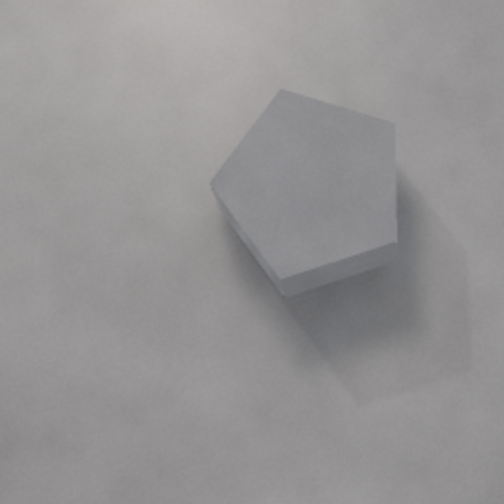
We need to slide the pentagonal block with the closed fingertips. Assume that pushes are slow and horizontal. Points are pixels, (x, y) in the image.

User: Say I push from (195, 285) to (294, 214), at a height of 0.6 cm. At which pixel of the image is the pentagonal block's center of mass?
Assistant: (313, 195)

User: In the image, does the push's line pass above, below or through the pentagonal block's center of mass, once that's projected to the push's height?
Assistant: Through it

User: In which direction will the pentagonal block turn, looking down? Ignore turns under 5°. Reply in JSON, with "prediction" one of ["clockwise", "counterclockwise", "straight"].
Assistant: {"prediction": "straight"}
